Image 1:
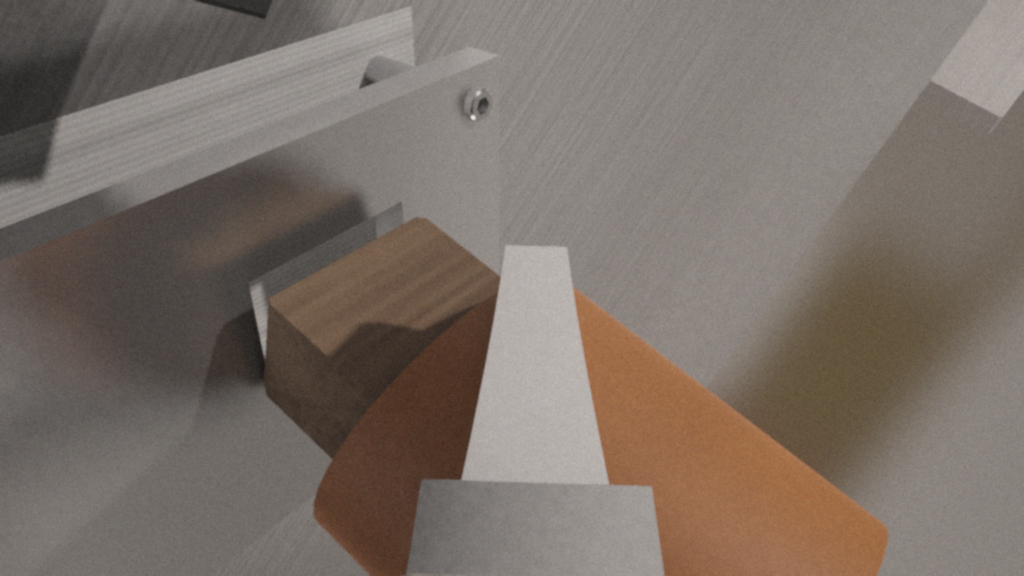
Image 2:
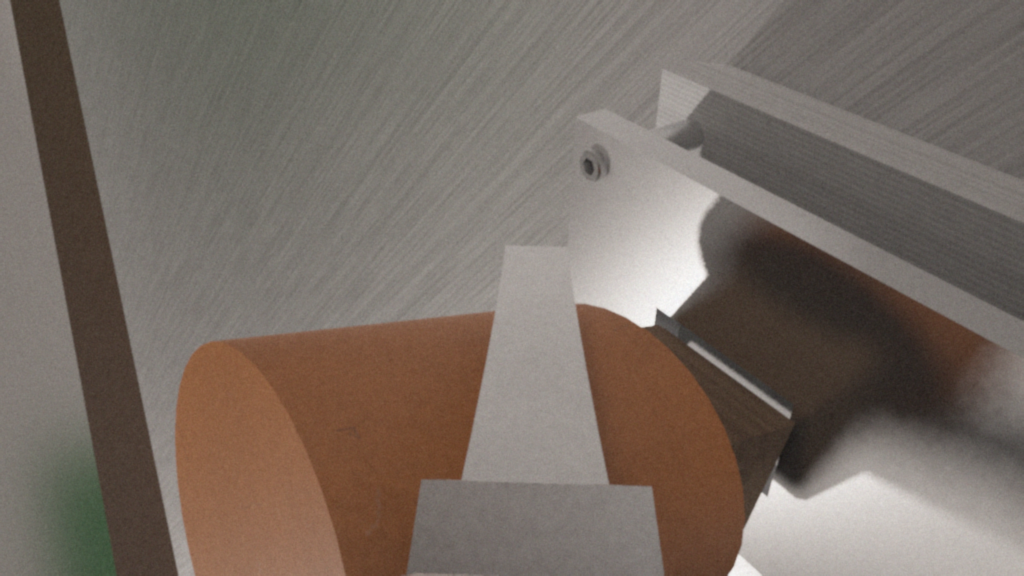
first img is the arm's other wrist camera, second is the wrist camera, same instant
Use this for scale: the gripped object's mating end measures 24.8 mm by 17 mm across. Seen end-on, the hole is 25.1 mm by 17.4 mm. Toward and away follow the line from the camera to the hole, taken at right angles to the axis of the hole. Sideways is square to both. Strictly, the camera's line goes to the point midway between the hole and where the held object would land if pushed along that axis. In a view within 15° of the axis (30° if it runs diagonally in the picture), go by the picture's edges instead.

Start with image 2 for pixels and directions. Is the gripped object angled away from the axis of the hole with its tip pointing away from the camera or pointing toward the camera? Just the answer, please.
away
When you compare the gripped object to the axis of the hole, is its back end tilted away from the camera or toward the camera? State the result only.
toward
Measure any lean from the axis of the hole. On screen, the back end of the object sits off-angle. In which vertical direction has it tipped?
Up
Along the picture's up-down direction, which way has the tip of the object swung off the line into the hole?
Downward
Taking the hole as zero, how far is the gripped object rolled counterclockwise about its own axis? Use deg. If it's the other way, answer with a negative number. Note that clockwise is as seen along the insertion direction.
0
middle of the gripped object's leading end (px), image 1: (341, 299)
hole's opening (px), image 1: (338, 294)
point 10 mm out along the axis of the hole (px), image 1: (392, 324)
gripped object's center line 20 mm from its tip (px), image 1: (454, 397)
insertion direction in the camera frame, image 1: [-0.78, -0.36, 0.50]
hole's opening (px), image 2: (710, 399)
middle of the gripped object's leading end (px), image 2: (704, 420)
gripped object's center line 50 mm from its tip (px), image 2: (395, 502)
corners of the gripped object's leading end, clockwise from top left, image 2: (664, 328), (794, 422), (747, 520), (630, 418)
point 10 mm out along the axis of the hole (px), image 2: (658, 427)
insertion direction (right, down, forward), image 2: [0.82, -0.32, 0.47]
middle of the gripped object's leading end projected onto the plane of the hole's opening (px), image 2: (717, 413)
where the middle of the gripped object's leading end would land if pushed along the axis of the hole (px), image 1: (327, 292)
